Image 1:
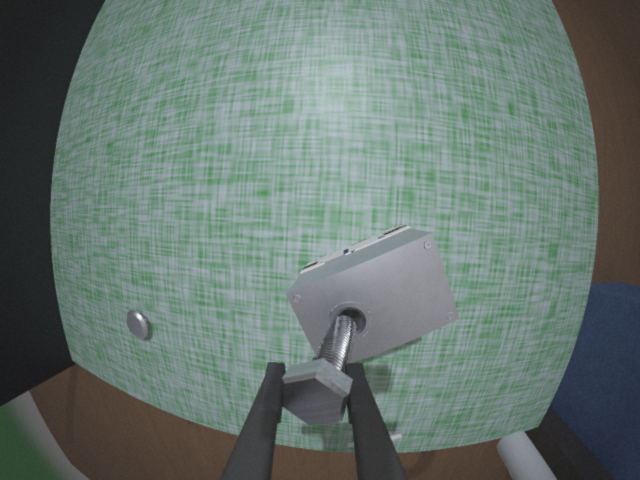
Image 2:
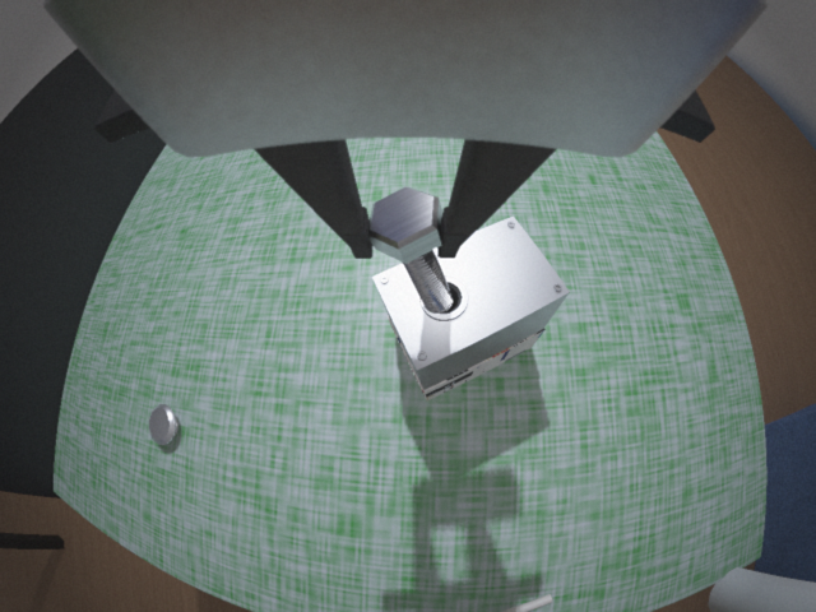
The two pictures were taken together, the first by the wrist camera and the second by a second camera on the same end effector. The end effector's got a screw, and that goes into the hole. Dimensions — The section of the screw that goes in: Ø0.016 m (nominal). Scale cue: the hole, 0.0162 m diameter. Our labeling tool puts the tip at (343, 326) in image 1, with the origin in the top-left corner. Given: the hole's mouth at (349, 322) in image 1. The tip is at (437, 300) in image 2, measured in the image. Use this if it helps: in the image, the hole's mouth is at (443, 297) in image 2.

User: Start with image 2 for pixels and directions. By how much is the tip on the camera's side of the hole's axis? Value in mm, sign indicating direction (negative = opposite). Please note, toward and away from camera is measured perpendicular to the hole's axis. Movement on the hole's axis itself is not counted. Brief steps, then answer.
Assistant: Image 2: tip at (437, 300), hole at (443, 297)
Image 1: tip at (343, 326), hole at (349, 322)
Let g be the gap along the axis, d the offset away from image 2's camera, and s the offset to the right in image 2
s ≈ -3.5 mm
In image 2 it looks -2.0 mm out along the axis: 0.44 g + 0.9 d + 0.02 s = -2.0
In image 1 it looks 2.7 mm out along the axis: 0.4 g - 0.92 d + 0.06 s = 2.7
Solving: g = 1.1 mm, d = -2.7 mm
Answer: 2.7
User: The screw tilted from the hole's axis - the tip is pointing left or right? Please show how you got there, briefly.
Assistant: Tip at (437, 300)
50 mm back along its center line: (416, 249)
If it were straight, that would be at (434, 247)
The difference has a component of 17.2 px left
At about 2.48 px/mm, that's 17.2 / 2.48 = 6.9 mm
Its rear end leans asin(6.9 / 50) = 8° that way, so its tip points right
Answer: Right
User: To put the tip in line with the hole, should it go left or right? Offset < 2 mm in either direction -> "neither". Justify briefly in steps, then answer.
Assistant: Tip at (437, 300), hole at (443, 297)
Gap along the axis ≈ 1.2 mm
Pushed straight in, it lands at (437, 301)
Its miss has a component of 6.5 px left
Scale that way ≈ 1.85 px/mm
Offset = 6.5 / 1.85 = 3.5 mm
Answer: Right
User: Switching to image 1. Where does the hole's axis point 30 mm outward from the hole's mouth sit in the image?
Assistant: (350, 345)
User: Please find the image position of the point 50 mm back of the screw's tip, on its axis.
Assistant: (326, 370)
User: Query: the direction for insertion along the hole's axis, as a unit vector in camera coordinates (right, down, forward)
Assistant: [0.11, -0.08, 0.99]
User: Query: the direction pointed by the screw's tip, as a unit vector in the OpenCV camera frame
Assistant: [0.25, -0.08, 0.97]
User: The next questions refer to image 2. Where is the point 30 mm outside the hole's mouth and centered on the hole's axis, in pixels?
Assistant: (443, 268)
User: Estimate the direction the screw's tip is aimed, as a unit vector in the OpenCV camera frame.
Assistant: [0.25, 0.41, 0.88]
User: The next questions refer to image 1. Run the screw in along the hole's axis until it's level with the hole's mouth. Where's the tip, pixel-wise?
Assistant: (343, 325)
